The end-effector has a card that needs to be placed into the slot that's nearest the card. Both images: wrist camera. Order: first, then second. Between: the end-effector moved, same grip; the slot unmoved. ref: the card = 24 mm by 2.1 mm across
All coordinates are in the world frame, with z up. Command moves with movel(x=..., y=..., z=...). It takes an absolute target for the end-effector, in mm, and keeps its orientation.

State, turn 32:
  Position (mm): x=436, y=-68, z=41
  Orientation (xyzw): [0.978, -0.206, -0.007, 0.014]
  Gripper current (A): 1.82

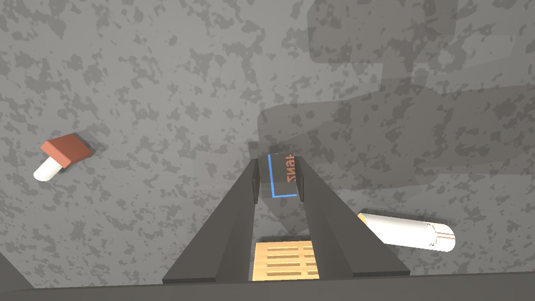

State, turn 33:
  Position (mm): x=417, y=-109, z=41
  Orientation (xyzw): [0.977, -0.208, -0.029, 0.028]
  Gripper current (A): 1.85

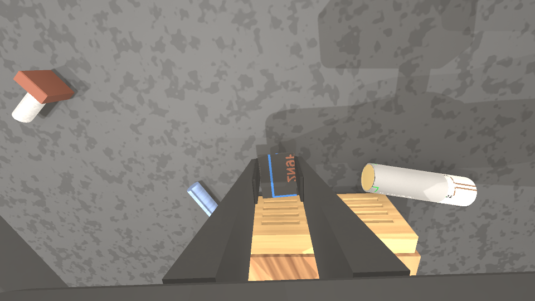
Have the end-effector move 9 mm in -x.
movel(x=408, y=-109, z=41)
